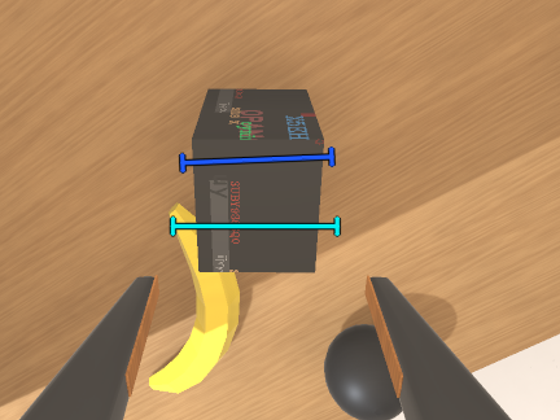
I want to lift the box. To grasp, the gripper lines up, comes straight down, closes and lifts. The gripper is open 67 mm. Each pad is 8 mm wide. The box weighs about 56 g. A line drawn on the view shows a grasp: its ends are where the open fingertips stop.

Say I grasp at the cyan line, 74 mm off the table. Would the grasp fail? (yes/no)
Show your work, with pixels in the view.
Open fingertips: (173, 226) and (337, 226)
Way in: clear.
Between the pads: nothing. They close 6 mm short of it.
Answer: yes
